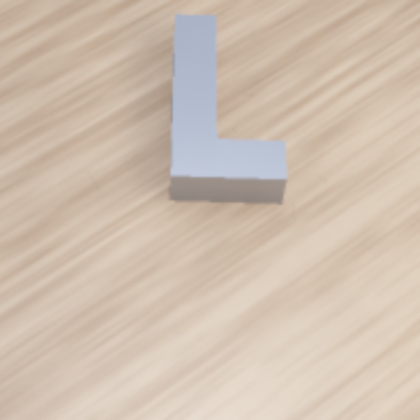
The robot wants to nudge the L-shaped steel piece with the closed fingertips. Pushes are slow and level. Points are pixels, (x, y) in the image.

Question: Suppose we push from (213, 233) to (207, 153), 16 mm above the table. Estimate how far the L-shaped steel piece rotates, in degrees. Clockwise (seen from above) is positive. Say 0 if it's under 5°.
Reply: 0
